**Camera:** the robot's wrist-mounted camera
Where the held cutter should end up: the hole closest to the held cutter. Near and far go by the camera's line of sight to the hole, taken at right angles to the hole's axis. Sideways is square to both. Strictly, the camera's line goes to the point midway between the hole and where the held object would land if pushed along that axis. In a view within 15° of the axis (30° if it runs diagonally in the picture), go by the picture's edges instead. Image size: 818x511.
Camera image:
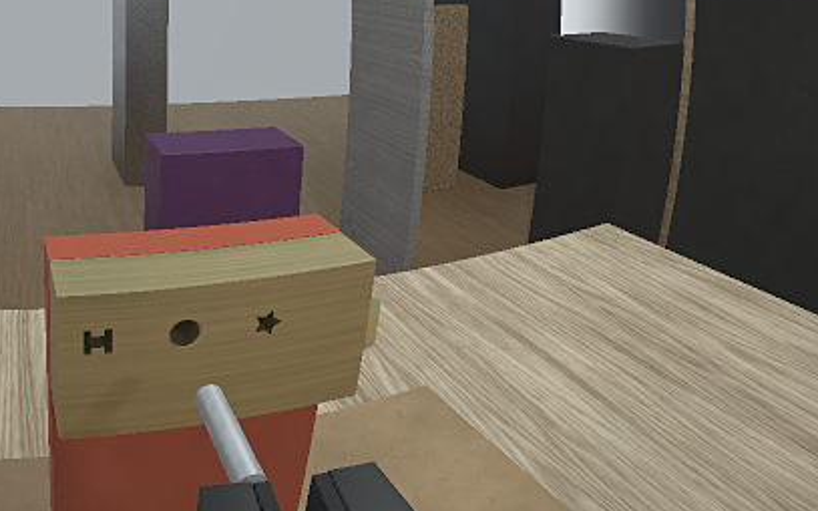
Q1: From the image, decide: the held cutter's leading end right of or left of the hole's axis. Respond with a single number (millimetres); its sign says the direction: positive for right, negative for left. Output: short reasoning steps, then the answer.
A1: Leading end at (207, 394), hole at (185, 334)
Gap along the axis ≈ 23.6 mm
Pushed straight in, it lands at (176, 335)
Its miss has a component of 8.2 px left
Scale that way ≈ 4.62 px/mm
Offset = 8.2 / 4.62 = 1.8 mm
Answer: -1.8
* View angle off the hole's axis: 34°
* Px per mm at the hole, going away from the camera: 3.6
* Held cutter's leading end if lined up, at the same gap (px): (217, 392)
